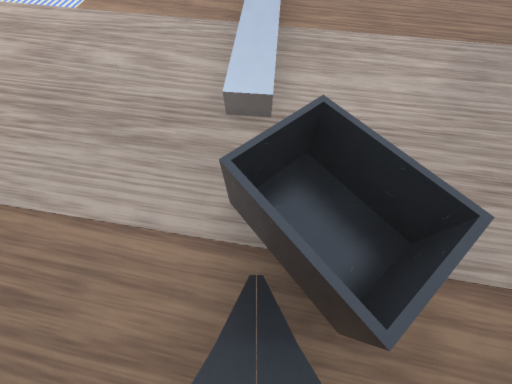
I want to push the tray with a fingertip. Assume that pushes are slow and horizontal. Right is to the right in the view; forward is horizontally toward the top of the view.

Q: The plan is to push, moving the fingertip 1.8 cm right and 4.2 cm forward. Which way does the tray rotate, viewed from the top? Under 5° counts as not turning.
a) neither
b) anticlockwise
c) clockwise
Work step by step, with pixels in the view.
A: The push goes from [256, 277] to [287, 202].
In the view, it goes mostly up.
The center of mass is at [327, 211]. Projected to the push's height, it's at [324, 215].
The push's line passes left of the center of mass.
Pushing up, left of the center of mass, turns it clockwise.
Answer: c

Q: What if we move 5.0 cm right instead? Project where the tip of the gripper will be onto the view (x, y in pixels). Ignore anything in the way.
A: [354, 277]

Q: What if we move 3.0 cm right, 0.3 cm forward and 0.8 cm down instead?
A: [310, 274]
